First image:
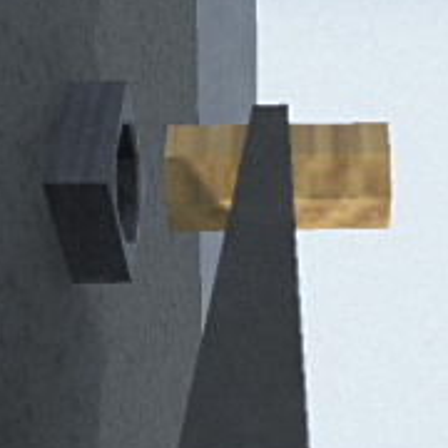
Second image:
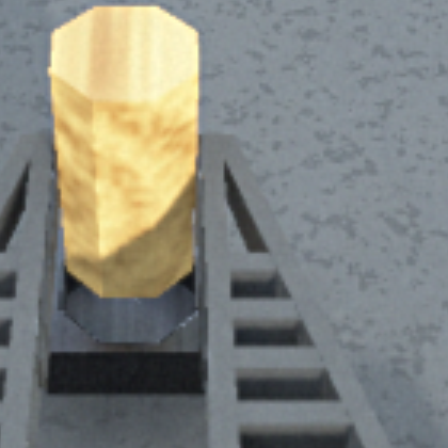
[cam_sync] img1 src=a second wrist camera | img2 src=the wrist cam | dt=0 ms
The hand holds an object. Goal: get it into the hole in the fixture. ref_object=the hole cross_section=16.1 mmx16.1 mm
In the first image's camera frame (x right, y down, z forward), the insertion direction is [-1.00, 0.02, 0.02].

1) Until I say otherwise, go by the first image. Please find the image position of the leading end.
(172, 178)
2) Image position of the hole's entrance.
(129, 181)
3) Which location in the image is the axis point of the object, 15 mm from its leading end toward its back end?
(280, 177)
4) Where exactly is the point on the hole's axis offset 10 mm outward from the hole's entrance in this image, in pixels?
(201, 180)
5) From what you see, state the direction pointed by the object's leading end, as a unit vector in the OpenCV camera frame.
[-1.00, 0.02, 0.02]
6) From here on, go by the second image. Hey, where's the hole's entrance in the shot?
(130, 285)
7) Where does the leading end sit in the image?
(130, 249)
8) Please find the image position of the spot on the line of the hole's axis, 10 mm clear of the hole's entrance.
(129, 228)
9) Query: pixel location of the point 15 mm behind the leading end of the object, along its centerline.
(127, 157)
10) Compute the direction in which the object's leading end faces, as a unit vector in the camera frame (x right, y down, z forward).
[0.00, 0.69, 0.72]
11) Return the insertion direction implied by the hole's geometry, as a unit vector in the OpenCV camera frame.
[0.00, 0.69, 0.72]
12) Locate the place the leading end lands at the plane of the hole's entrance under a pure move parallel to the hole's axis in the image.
(130, 282)
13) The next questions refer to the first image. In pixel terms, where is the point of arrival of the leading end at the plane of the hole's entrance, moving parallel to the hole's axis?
(129, 179)
